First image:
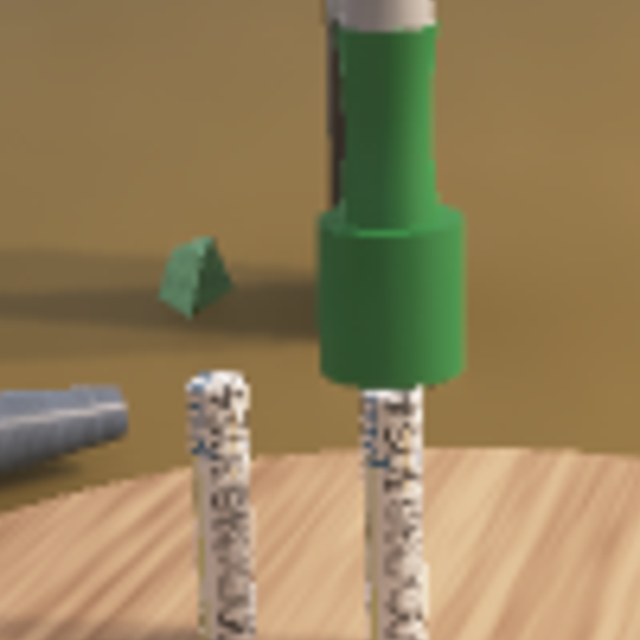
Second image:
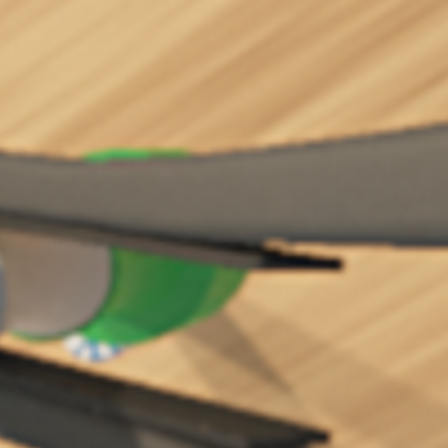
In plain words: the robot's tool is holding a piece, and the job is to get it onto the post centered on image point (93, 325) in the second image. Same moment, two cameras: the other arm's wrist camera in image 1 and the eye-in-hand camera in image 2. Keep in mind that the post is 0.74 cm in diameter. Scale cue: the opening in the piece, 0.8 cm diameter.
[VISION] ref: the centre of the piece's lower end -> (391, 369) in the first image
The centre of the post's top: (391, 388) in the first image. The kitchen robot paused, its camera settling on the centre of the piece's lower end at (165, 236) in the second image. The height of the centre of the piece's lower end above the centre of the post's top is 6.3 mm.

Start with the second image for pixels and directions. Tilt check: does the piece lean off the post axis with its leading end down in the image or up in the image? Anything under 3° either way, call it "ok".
ok
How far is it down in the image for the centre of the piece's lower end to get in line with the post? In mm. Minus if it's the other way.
+9.5
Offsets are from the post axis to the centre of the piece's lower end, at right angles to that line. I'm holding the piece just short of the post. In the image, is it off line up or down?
up
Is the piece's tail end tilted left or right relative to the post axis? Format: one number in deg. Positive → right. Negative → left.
0
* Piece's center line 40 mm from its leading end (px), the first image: (386, 20)
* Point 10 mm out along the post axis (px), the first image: (389, 309)
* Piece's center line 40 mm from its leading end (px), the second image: (39, 265)
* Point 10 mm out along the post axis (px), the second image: (65, 337)
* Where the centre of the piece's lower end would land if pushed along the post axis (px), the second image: (180, 232)
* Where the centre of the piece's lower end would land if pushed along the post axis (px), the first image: (392, 421)
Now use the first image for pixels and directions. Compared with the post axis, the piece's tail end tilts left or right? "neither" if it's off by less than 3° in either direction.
neither
